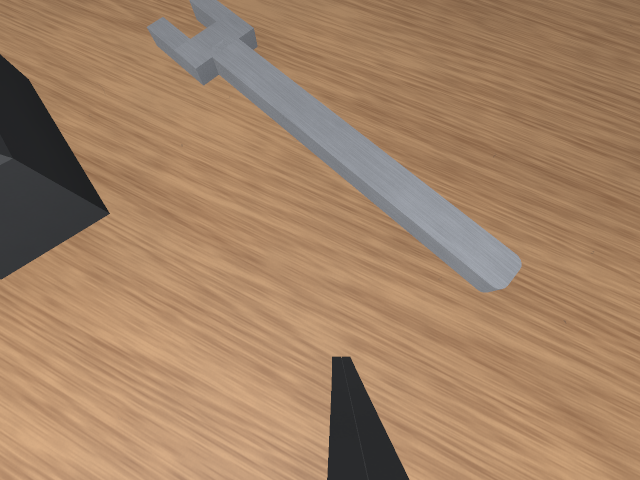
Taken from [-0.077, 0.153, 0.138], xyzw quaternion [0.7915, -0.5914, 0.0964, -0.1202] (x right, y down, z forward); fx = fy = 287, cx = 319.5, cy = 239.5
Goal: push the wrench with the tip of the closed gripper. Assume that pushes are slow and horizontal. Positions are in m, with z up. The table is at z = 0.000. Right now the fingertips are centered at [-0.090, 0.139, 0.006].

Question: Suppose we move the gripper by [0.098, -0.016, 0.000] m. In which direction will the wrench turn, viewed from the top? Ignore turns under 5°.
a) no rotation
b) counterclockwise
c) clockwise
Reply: b
